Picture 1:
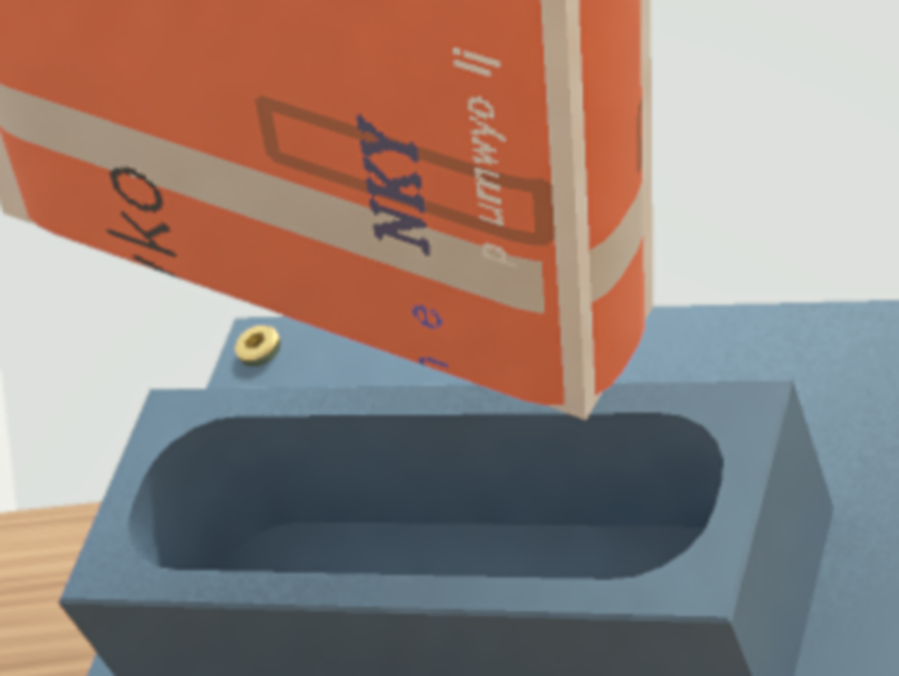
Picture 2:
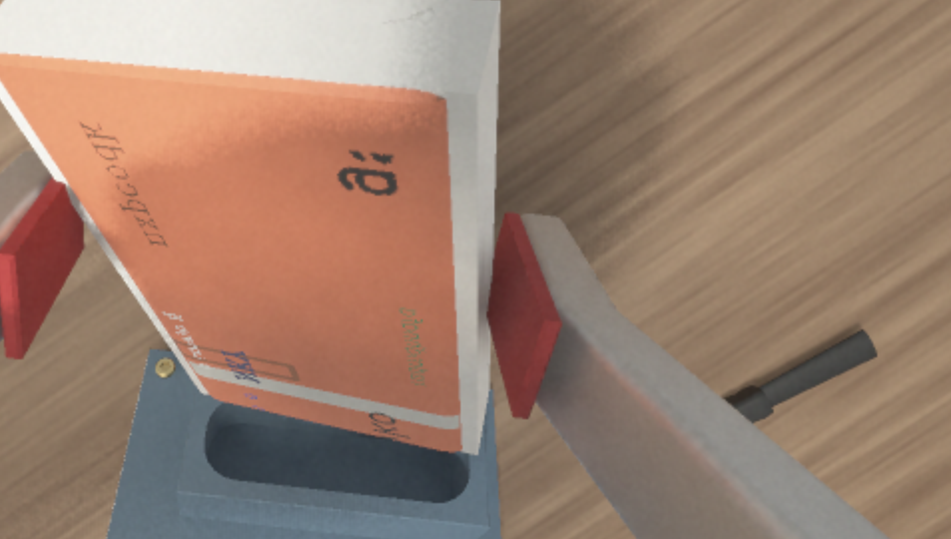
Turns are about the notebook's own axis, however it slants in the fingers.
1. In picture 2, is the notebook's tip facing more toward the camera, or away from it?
away
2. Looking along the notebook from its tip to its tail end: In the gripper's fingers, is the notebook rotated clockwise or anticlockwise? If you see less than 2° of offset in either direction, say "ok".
anticlockwise
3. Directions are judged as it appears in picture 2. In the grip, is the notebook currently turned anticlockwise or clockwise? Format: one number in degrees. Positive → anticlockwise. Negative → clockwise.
-12
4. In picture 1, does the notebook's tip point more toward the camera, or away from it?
away
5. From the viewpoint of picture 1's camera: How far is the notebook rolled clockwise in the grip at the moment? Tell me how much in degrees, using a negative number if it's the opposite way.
+12
